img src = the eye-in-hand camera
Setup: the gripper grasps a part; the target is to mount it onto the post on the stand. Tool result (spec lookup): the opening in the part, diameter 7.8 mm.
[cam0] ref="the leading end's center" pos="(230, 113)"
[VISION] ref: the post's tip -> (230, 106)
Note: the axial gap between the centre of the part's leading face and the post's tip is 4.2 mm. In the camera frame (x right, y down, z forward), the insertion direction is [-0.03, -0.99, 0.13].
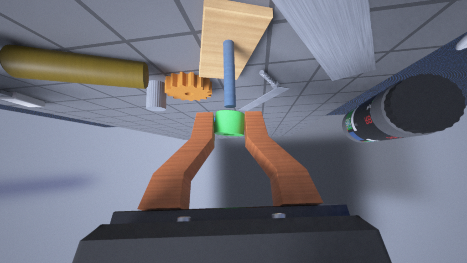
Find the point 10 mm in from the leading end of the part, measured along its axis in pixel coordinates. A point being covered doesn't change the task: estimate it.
(229, 129)
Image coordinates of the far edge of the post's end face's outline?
(230, 108)
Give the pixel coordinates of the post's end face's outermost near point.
(230, 104)
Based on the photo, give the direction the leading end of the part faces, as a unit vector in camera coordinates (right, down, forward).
[0.06, -0.99, 0.14]
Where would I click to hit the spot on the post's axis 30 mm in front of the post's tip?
(231, 155)
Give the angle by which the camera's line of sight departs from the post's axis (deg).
74
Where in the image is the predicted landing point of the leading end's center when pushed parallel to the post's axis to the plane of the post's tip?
(230, 107)
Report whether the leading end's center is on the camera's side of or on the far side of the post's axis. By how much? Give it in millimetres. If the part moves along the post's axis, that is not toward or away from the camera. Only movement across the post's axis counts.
Hard to tell from this view: somewhere between 5.0 mm to the camera's side and 5.0 mm to the far side. I'd look again from closer, or from another side.
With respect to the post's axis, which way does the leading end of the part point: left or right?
right
